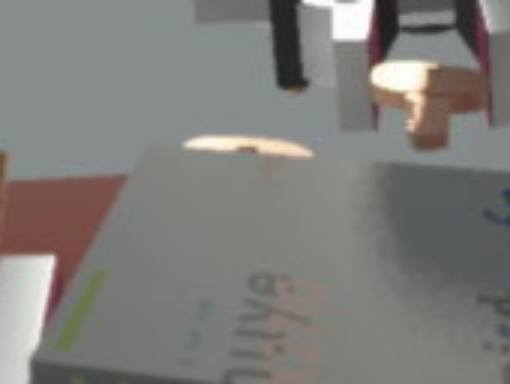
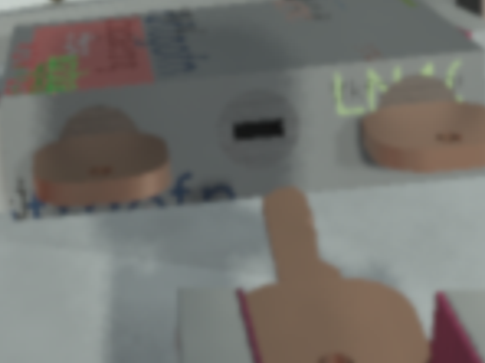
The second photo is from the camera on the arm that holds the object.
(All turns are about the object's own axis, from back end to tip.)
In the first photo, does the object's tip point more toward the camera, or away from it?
Toward
